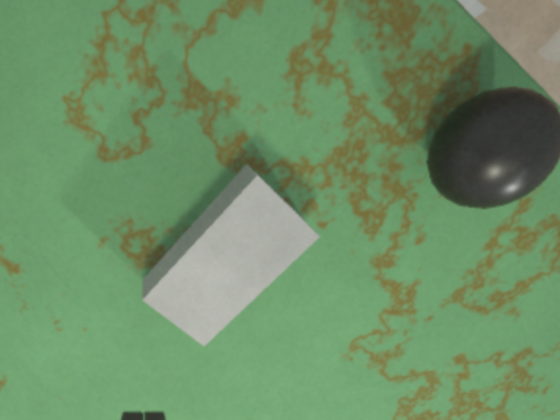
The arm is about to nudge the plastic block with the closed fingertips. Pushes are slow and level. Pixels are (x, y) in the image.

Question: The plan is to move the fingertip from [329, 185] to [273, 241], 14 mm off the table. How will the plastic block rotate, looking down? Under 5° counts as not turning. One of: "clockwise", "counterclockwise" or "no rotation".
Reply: clockwise
